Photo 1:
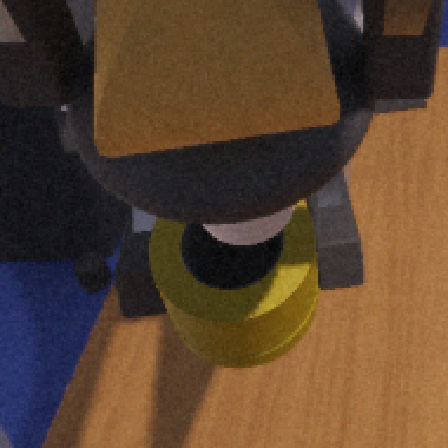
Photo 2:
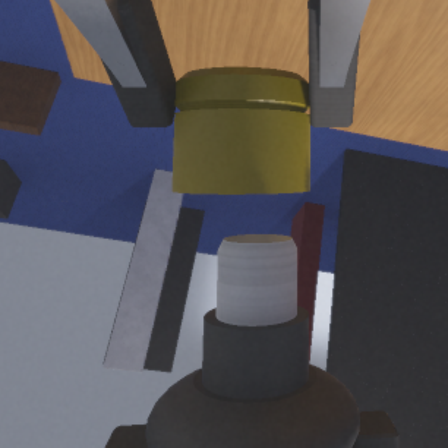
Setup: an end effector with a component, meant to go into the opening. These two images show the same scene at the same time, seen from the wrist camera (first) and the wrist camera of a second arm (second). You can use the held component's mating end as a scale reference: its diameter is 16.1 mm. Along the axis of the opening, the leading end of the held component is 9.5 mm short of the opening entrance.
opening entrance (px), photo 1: (232, 241)
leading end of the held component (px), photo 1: (247, 206)
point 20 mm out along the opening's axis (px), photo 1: (218, 182)
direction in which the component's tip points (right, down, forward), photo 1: [-0.01, 0.62, 0.79]
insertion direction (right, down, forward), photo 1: [-0.01, 0.62, 0.79]
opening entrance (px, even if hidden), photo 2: (242, 190)
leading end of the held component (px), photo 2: (258, 238)
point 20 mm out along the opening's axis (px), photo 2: (240, 290)
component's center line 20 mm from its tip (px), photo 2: (256, 342)
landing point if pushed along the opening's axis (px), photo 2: (258, 190)
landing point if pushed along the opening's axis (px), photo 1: (253, 232)

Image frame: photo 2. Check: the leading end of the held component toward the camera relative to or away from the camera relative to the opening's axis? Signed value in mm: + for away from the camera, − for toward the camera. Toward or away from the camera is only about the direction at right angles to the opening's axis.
-1.5

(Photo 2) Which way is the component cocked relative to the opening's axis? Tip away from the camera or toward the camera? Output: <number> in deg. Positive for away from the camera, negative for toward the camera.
0

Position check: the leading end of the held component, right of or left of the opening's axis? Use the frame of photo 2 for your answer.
right

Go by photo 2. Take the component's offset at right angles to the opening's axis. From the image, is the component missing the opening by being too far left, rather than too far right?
No

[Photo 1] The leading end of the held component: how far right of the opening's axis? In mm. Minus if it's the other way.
3.7

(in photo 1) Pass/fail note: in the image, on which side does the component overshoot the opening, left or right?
Right
